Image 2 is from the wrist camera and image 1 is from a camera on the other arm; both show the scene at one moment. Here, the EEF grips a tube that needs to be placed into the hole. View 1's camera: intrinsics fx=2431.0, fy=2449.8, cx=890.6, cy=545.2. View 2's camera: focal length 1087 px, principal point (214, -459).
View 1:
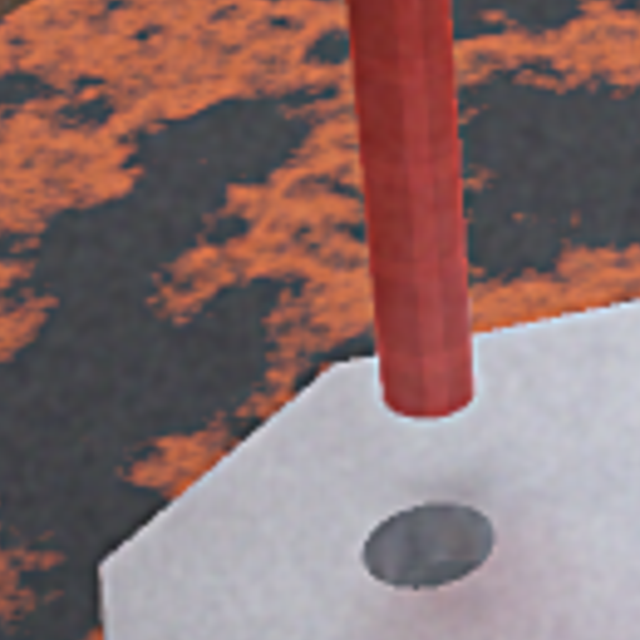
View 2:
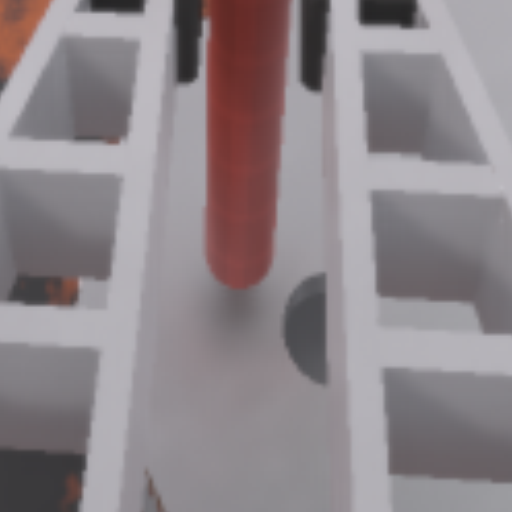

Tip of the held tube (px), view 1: (428, 392)
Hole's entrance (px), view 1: (428, 545)
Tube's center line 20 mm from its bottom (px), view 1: (414, 219)
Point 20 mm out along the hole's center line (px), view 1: (390, 381)
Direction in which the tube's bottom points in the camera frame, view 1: [-0.05, 0.79, 0.61]
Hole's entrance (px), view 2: (331, 328)
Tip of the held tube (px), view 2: (239, 251)
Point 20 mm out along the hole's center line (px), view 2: (341, 269)
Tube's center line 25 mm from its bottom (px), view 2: (243, 144)
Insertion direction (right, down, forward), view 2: [0.00, 0.80, 0.60]
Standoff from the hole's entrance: 8.4 mm
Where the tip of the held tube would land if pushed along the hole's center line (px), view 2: (238, 275)
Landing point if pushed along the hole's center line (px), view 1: (442, 458)
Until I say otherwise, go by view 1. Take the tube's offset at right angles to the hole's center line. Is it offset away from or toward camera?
Away
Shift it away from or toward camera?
Toward
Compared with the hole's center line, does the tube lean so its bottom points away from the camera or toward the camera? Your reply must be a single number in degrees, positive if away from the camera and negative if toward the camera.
-0.7
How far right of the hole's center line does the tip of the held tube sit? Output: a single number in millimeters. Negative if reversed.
3.3
